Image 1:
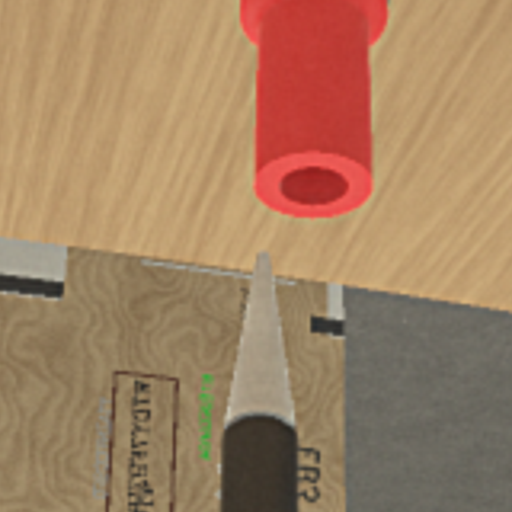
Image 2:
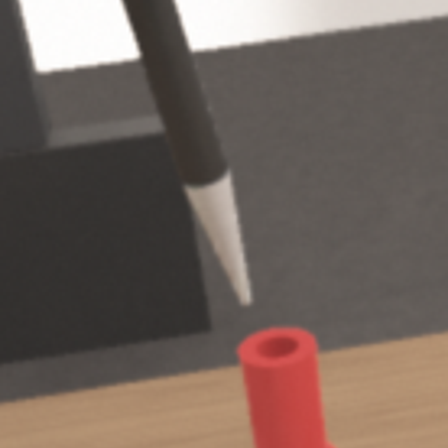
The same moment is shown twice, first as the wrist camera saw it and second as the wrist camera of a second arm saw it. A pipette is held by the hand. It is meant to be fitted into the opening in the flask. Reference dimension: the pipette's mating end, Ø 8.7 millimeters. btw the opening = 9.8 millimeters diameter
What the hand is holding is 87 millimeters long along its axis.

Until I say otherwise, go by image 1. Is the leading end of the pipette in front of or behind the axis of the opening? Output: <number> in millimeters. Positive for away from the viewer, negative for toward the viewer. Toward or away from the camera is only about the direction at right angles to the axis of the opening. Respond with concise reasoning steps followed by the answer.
Image 1: tip at (263, 255), opening at (313, 186)
Image 2: tip at (246, 302), opening at (277, 347)
Let g be the gap along the axis, d the offset away from image 1's camera, and s the offset to the right in image 1
s ≈ -6.6 mm
In image 1 it looks 8.9 mm out along the axis: 0.83 g + 0.56 d + 0.01 s = 8.9
In image 2 it looks -4.9 mm across the axis (right is positive): 0.95 d - 0.32 s = -4.9
Solving: g = 15.8 mm, d = -7.4 mm
Final answer: -7.4
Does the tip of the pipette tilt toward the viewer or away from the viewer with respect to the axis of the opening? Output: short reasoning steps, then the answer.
If it were straight, the pipette would be seen about 59° from end-on
It's seen about 50° from end-on
Its tail end leans 59 - 50 = 9° toward the viewer, so its tip points away from the viewer
Final answer: Away
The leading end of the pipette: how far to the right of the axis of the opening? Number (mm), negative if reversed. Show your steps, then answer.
Tip at (263, 255), opening at (313, 186)
Gap along the axis ≈ 15.7 mm
Pushed straight in, it lands at (265, 156)
Its miss has a component of 48.5 px to the left
Scale that way ≈ 7.32 px/mm
Offset = 48.5 / 7.32 = 6.6 mm
Final answer: -6.6
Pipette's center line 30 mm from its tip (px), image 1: (259, 451)
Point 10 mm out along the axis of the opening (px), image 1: (313, 247)
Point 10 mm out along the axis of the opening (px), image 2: (271, 305)
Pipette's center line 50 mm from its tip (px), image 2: (166, 56)
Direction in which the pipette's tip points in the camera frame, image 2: [0.23, 0.78, 0.58]
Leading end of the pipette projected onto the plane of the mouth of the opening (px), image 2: (256, 369)
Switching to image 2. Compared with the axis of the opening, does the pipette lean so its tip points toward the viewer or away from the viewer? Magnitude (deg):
Away, 2°
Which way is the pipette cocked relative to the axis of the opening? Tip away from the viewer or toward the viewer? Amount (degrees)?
Away, 2°
